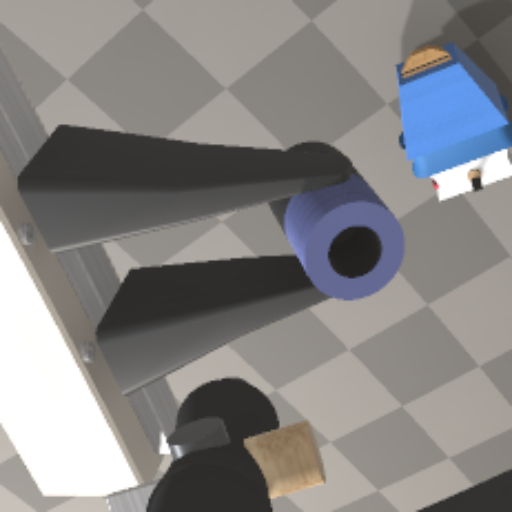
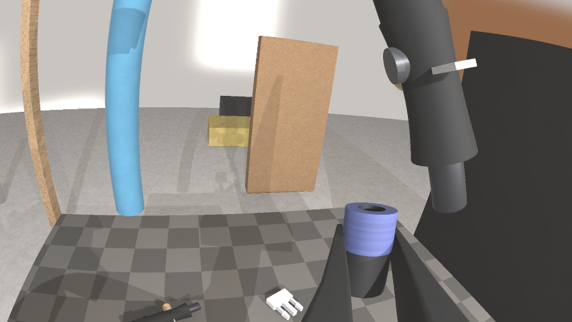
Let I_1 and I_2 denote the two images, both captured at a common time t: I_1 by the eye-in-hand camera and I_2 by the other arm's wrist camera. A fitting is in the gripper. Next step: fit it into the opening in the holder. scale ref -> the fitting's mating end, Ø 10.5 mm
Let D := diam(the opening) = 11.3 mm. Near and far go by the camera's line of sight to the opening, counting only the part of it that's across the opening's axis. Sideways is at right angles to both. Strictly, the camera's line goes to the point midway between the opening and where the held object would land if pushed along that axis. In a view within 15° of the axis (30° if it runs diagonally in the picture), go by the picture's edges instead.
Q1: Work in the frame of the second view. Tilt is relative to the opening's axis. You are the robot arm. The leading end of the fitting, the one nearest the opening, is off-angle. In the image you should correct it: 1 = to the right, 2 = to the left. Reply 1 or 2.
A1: 2

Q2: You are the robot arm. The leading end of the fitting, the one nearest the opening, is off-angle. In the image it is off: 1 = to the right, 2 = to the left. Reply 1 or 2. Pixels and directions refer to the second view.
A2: 1

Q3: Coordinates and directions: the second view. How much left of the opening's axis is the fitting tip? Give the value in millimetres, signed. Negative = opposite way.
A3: -27

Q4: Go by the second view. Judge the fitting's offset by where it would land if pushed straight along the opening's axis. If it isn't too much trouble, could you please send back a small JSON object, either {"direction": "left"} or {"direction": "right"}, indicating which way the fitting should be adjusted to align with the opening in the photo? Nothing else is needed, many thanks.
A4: {"direction": "left"}

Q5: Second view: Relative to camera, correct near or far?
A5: Far

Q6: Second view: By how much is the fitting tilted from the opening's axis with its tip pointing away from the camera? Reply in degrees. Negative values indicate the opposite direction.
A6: 14.5

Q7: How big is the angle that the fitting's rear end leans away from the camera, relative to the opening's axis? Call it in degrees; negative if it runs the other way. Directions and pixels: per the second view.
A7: -14.5

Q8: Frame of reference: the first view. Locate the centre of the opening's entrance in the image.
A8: [355, 252]

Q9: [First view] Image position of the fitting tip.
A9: [232, 401]

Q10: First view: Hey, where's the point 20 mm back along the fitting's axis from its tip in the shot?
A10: [225, 439]

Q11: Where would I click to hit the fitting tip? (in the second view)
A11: [449, 205]

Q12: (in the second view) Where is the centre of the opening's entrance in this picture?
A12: [371, 208]

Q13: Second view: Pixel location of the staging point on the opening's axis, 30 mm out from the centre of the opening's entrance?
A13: [378, 131]

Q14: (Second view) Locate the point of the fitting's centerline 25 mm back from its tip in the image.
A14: [438, 119]

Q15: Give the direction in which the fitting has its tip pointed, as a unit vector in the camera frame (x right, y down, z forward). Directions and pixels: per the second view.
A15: [0.27, 0.95, 0.18]

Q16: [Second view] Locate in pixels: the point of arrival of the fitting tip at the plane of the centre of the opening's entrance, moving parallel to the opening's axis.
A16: [444, 235]

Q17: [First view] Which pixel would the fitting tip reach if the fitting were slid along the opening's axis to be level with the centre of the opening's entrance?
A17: [224, 376]

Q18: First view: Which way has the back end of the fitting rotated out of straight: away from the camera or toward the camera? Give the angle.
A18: Toward the camera, 19.3°

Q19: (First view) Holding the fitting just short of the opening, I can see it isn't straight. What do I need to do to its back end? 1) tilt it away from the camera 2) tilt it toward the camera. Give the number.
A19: 1
